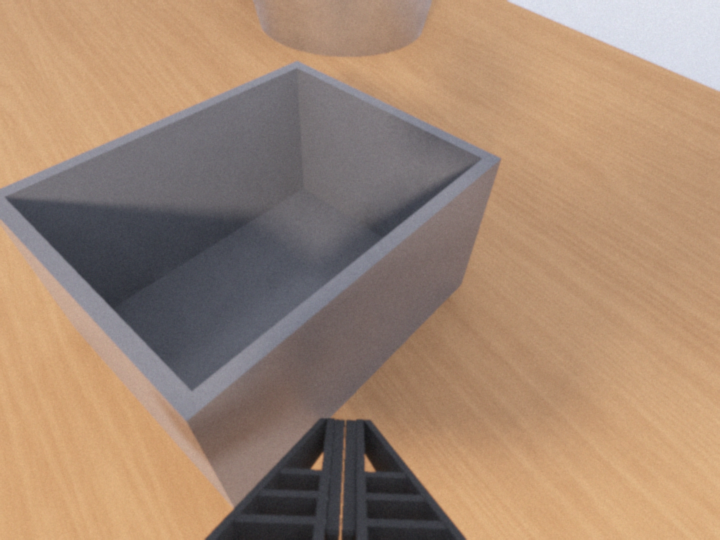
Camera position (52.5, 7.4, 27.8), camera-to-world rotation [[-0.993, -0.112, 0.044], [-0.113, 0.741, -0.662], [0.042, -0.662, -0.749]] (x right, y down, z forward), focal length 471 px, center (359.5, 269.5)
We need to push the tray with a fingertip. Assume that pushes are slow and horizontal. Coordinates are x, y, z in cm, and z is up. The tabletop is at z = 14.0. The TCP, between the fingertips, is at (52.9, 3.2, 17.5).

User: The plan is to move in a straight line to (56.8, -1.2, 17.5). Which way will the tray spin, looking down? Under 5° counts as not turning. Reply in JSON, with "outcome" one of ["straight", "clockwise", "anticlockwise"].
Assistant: {"outcome": "clockwise"}

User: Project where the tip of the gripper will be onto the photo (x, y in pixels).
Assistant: (228, 266)

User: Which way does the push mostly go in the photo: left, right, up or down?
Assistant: up

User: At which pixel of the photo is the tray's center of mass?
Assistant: (273, 262)

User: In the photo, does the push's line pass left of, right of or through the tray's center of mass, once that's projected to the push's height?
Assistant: Left of it
